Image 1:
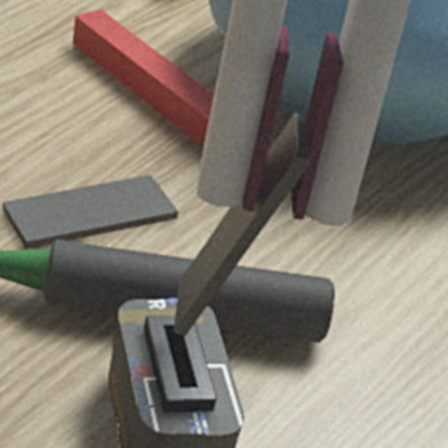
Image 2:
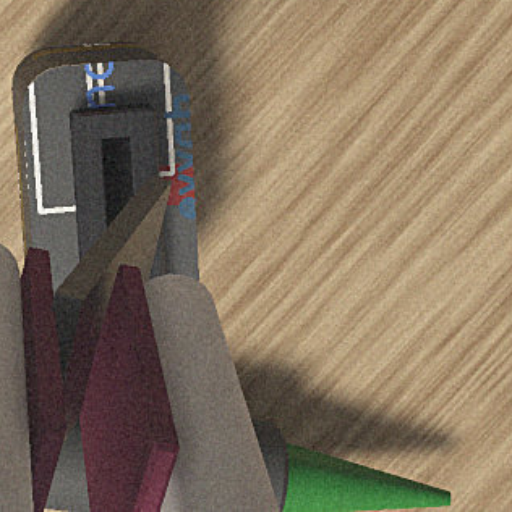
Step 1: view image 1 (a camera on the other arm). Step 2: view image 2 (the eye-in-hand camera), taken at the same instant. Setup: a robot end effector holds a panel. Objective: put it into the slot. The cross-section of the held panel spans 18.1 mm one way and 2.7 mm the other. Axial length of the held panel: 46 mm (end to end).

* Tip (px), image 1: (181, 308)
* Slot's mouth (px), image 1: (180, 355)
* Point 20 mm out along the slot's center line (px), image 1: (195, 285)
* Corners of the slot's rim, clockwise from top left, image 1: (164, 324), (180, 324), (197, 387), (180, 387)
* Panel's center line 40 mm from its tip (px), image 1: (285, 161)
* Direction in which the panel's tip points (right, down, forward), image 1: [-0.41, 0.70, 0.59]
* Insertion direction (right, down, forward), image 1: [-0.06, 0.73, 0.68]
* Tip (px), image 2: (145, 246)
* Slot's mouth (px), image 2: (120, 209)
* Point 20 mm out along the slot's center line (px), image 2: (145, 248)
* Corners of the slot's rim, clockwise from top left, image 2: (101, 139), (130, 137), (139, 277), (111, 280)
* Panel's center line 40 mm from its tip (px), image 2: (64, 362)
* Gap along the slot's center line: 1.17 cm
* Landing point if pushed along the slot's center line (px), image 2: (131, 223)
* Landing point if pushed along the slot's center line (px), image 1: (172, 348)
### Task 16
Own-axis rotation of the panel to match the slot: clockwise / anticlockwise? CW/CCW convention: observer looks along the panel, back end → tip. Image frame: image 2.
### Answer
Anticlockwise
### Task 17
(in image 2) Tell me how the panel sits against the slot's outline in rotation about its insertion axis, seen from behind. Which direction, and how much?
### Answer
Clockwise, 16 degrees
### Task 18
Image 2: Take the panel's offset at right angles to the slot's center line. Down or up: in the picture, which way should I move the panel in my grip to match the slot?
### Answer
up
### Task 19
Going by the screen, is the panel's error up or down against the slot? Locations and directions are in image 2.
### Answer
The error is down on the screen.
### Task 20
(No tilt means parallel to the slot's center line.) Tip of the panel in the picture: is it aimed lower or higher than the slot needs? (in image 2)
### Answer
higher
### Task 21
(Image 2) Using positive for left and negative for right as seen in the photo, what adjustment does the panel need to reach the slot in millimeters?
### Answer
+1.4 mm
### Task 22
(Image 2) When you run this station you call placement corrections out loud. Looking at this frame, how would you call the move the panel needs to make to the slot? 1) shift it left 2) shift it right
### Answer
1
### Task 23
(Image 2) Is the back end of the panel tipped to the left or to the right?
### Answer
left
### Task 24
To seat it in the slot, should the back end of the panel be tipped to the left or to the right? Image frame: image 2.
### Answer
right
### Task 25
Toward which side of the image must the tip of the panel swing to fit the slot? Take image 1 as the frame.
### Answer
Right
